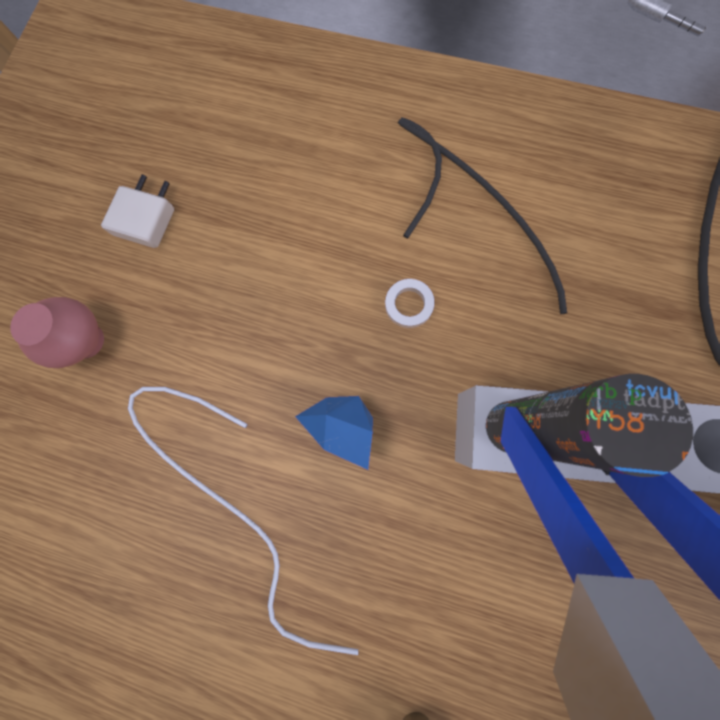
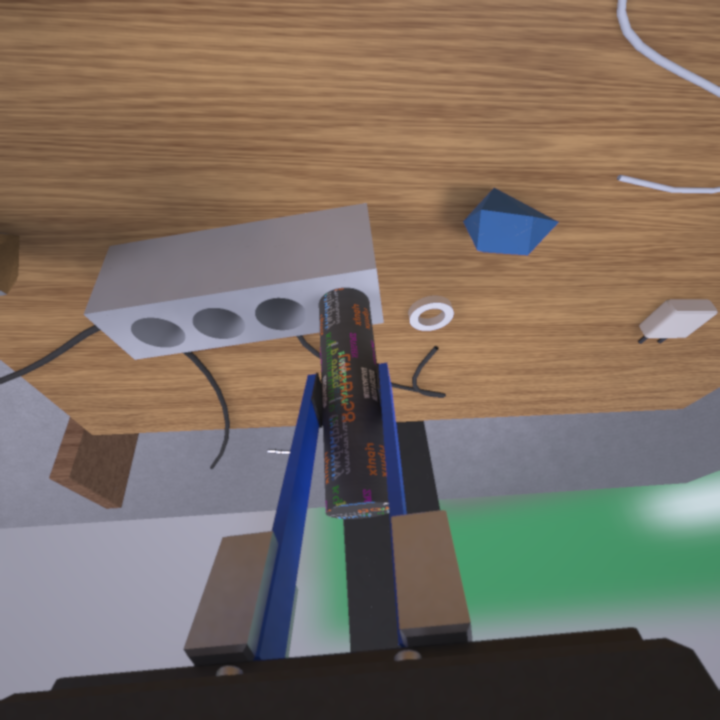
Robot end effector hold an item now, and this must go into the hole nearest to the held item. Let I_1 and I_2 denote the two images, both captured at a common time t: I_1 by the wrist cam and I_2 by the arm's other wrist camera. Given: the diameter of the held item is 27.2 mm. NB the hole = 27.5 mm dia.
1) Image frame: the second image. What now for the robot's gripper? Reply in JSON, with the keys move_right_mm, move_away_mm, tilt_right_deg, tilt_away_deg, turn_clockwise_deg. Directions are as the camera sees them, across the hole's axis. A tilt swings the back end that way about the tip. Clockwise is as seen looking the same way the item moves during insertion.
{"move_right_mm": -0.1, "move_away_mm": 0.0, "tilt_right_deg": 0, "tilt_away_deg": 0, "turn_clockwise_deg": 0}
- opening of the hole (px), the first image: [512, 427]
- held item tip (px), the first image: [512, 427]
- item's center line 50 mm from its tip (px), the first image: [552, 426]
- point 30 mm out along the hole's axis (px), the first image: [533, 426]
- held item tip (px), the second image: [344, 305]
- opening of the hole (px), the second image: [344, 305]
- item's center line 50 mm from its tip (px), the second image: [350, 387]
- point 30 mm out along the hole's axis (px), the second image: [347, 351]
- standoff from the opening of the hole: 0.2 mm
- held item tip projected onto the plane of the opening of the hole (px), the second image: [344, 305]
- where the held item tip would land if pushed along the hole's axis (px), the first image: [512, 427]
